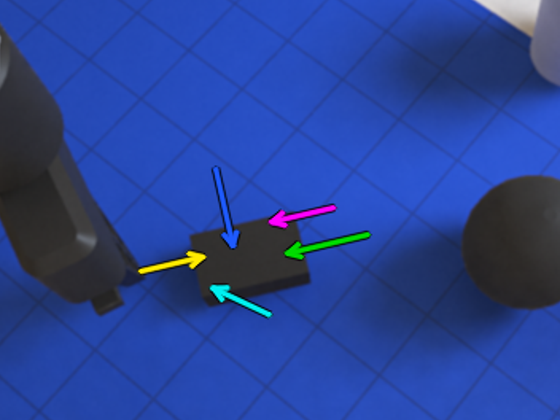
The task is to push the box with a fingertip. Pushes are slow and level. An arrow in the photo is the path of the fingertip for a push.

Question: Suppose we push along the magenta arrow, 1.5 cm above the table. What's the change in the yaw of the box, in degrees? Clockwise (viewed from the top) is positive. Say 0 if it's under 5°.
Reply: -17

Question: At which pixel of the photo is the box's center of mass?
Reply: [251, 259]

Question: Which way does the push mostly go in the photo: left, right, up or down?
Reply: left

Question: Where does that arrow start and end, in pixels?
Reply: From [333, 207] to [271, 222]
